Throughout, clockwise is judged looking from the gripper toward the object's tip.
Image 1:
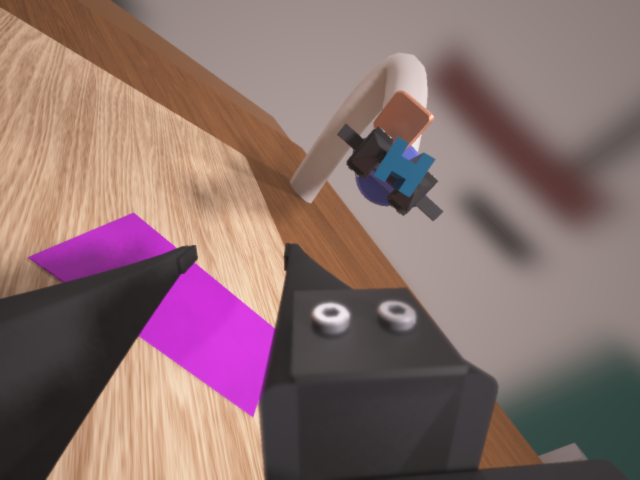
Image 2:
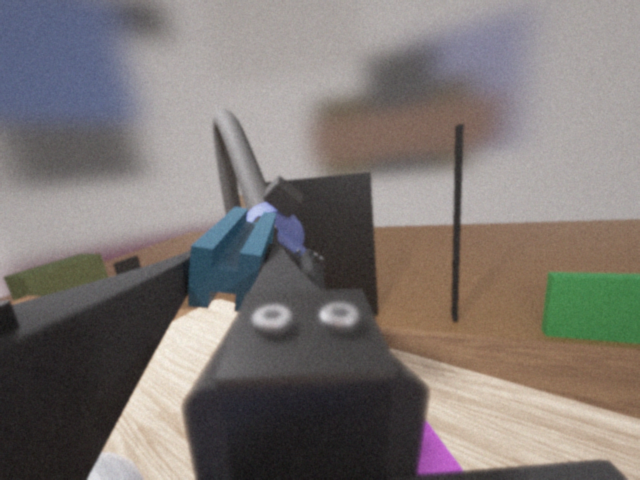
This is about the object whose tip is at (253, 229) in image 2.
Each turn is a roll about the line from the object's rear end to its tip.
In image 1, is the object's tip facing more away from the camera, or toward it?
Toward

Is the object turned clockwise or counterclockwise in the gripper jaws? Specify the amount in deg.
Clockwise, 10°

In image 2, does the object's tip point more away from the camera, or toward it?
Away
